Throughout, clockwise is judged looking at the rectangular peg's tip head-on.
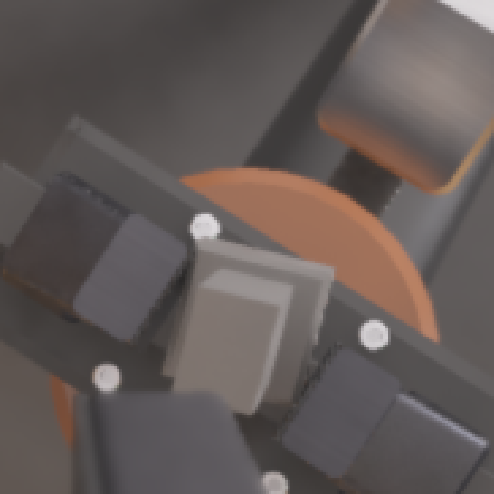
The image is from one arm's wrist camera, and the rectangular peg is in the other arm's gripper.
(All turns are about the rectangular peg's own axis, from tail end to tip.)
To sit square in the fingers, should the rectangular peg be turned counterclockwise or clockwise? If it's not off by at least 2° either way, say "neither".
Clockwise
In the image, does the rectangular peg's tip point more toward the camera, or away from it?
Toward
